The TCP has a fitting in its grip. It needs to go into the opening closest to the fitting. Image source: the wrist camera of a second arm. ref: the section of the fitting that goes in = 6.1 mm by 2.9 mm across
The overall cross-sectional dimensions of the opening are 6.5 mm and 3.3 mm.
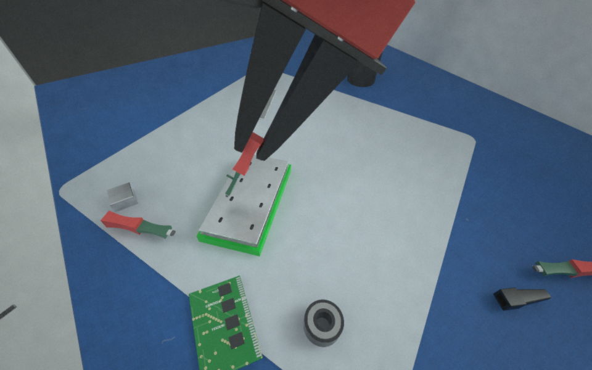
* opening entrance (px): [231, 198]
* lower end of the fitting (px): [227, 195]
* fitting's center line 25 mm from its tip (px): [236, 177]
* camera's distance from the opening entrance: 28.9 cm
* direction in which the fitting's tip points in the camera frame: [-0.48, 0.70, 0.53]
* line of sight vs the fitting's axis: 49 degrees
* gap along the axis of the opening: 12.7 mm
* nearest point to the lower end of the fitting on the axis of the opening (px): [229, 190]
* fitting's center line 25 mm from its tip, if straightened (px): [223, 178]
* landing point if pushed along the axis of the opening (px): [229, 203]
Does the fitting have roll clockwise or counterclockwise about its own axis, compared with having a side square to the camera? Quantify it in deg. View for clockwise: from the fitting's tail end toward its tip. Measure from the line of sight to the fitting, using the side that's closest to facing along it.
Can't tell exactly from this view: somewhere between 23 degrees clockwise and 29 degrees counterclockwise. I'd look again from closer, or from another side.
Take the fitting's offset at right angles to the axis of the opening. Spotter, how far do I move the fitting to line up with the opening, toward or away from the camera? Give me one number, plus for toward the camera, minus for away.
-5.2 mm
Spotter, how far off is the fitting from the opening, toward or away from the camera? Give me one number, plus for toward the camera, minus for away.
+5.2 mm
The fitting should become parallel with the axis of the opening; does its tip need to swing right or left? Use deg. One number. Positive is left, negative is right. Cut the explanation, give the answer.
-29
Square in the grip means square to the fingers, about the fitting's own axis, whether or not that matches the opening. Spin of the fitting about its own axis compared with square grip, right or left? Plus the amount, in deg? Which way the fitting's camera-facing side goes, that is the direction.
Hard to tell from this view: somewhere between 52 degrees left and 0 degrees. I'd look again from closer, or from another side.
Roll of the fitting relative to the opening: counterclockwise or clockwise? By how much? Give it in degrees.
Unclear from this view: probably between 31 degrees clockwise and 21 degrees counterclockwise. A closer look or another angle would help.
